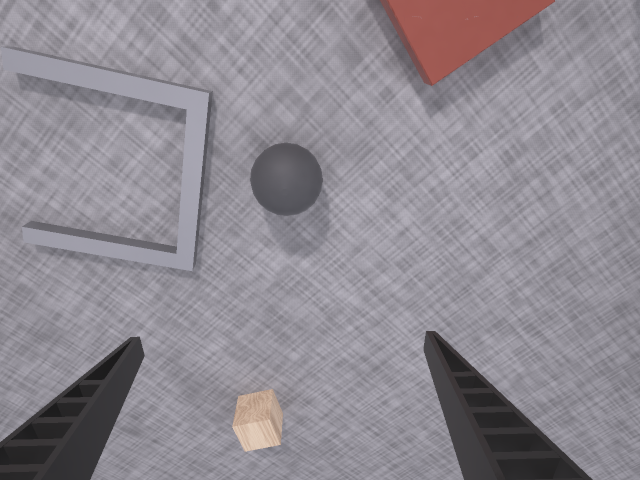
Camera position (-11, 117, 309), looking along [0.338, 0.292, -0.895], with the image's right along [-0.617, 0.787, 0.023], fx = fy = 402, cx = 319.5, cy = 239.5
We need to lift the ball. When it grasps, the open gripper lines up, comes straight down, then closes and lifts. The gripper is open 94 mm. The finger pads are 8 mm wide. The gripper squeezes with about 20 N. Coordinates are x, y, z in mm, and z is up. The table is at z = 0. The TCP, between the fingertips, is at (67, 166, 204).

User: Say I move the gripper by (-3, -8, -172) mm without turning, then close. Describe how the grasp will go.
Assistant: It's held firmly, and lifts cleanly.

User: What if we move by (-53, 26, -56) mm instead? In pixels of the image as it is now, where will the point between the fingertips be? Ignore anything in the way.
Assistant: (411, 206)

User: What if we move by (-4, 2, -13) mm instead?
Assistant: (297, 313)
